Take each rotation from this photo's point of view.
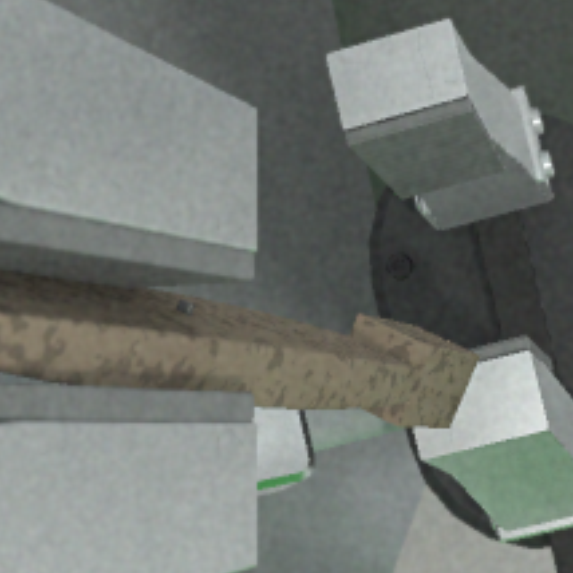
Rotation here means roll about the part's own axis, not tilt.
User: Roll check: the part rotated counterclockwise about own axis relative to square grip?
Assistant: No
